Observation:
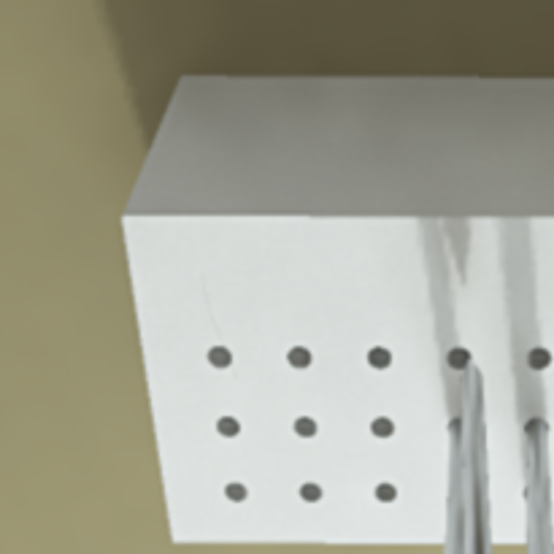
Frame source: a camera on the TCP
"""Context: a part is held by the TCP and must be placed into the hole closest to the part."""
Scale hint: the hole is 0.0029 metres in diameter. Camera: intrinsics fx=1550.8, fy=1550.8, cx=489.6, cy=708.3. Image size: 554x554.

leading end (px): [470, 360]
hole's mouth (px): [459, 358]
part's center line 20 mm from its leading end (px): [475, 464]
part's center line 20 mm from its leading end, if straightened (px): [469, 460]
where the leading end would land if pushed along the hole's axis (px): [471, 341]
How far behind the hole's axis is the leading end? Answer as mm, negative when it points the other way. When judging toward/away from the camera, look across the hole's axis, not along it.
-2.1
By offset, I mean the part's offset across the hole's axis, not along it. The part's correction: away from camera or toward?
Away from the camera.
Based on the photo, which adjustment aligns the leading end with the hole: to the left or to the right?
left
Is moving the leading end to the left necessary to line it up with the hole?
yes
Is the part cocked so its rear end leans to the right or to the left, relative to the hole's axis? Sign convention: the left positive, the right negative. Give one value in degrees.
-1.7
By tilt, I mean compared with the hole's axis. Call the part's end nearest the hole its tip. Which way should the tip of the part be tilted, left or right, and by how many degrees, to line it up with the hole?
Right, 1.7 degrees
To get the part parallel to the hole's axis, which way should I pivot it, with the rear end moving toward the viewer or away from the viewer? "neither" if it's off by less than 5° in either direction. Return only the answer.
neither
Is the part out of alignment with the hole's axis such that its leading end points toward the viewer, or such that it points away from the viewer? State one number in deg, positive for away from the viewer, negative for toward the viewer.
-1.4
